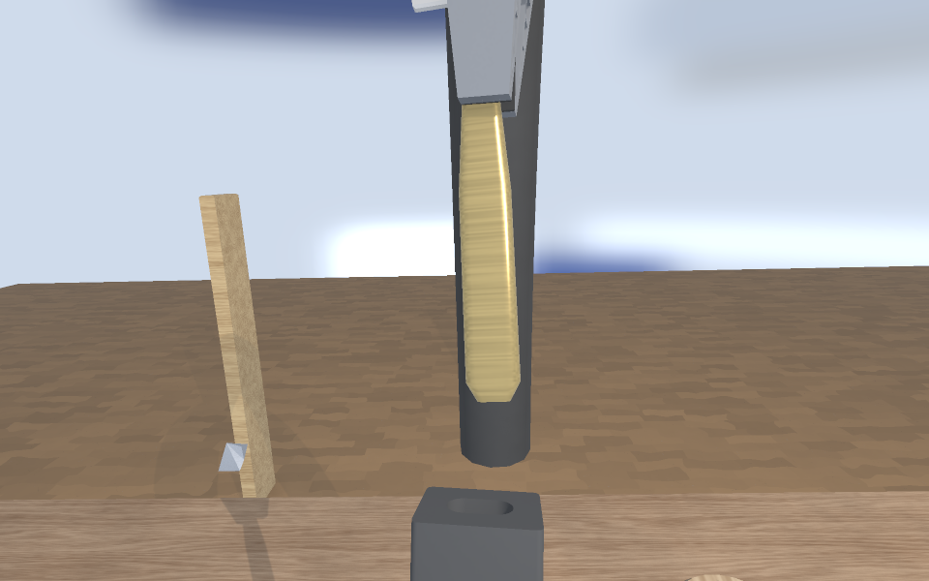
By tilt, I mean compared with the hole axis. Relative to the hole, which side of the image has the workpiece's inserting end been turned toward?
Right

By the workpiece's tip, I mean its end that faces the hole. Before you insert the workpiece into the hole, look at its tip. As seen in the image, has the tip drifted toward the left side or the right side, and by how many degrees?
The right side, 3 degrees

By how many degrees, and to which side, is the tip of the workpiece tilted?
3° to the right

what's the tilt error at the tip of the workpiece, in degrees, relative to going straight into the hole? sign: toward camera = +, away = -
+4°

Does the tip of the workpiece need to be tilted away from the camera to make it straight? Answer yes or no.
yes

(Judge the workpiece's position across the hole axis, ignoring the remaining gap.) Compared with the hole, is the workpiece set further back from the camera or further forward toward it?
Further forward

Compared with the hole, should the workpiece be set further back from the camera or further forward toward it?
Further back

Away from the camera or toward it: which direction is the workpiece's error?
Toward the camera.

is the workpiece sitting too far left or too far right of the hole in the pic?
too far right

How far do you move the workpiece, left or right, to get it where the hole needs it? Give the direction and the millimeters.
2.6 mm left

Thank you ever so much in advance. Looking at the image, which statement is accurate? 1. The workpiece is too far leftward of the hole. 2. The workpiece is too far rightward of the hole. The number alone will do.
2
